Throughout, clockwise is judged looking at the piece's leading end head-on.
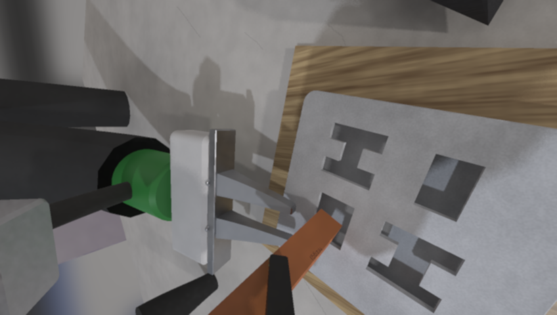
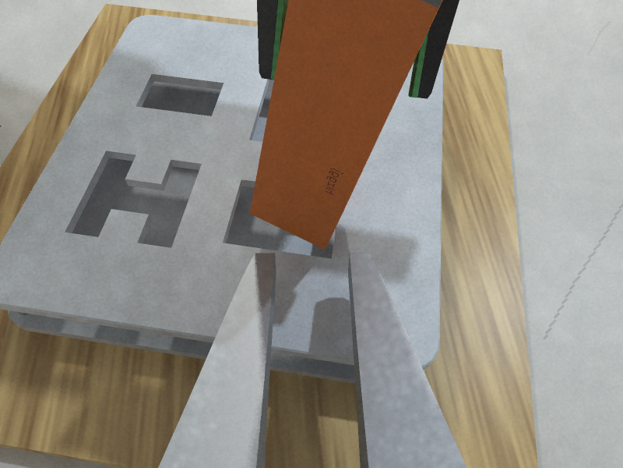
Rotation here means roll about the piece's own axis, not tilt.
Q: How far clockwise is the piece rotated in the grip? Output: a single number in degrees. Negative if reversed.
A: -14

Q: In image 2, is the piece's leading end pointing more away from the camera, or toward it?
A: away
